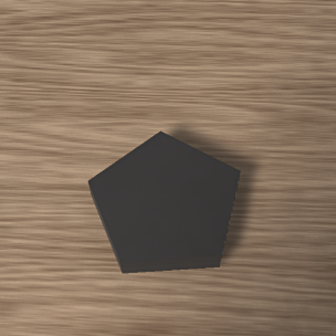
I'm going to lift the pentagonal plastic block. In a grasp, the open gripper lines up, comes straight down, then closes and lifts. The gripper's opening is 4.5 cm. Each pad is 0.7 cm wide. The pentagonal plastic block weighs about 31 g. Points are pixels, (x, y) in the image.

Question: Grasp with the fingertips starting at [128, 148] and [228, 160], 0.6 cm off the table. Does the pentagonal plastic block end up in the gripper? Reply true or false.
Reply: false
